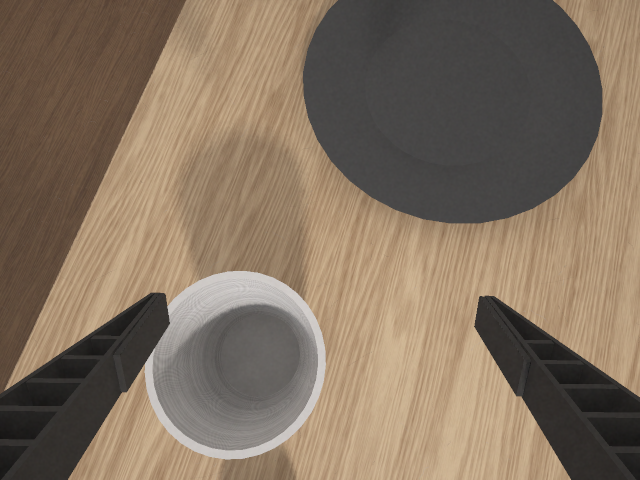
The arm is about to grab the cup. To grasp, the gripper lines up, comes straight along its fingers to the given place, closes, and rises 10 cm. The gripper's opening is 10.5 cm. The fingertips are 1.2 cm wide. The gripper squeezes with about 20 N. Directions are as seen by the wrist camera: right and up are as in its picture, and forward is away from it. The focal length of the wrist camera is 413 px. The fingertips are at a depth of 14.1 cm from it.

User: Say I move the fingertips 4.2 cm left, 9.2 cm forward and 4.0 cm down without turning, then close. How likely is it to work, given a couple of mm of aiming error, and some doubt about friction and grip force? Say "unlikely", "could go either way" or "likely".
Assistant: likely

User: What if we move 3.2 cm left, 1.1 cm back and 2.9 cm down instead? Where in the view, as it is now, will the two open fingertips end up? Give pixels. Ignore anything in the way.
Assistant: (54, 405) and (389, 409)
